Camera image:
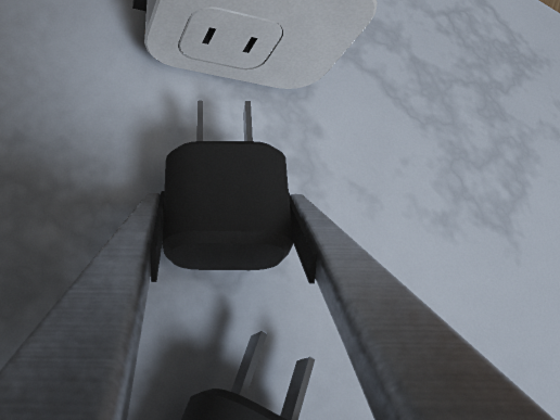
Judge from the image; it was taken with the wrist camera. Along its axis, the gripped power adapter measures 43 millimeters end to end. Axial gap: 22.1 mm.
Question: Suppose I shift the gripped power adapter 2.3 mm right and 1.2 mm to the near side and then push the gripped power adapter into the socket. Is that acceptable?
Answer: No. Roll the gripped power adapter 17° clockwise, as seen from its back end. Then make that move, and push it straight in.
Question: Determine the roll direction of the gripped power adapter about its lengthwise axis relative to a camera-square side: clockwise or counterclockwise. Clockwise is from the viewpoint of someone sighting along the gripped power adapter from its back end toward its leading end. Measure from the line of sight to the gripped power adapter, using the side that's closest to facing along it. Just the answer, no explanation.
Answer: clockwise
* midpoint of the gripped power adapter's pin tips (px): (223, 106)
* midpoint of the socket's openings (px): (229, 40)
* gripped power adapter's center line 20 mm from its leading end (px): (224, 171)
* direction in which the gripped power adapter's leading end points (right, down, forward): [0.01, -0.88, 0.47]
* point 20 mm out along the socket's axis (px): (231, 97)
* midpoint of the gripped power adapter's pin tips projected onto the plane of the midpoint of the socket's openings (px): (221, 43)
